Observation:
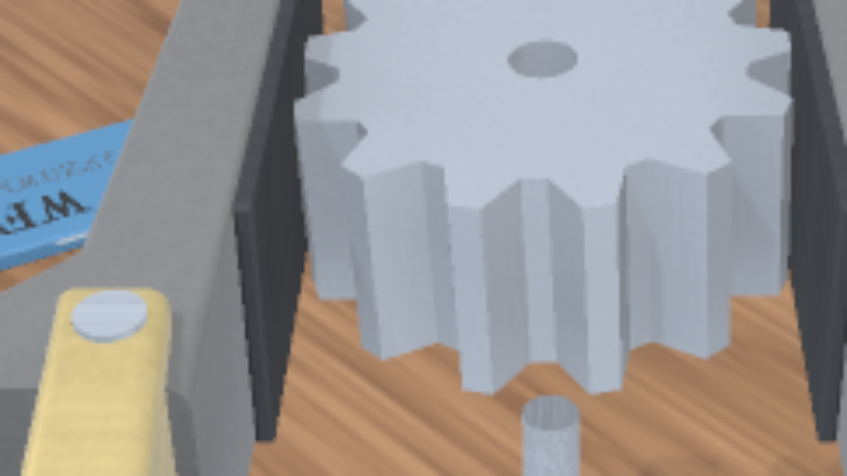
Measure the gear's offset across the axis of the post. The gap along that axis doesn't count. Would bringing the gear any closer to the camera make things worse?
No
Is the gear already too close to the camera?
No
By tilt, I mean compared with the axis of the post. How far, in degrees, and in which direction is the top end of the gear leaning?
2° to the left
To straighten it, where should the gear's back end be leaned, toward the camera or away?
It should be leaned away from the camera.
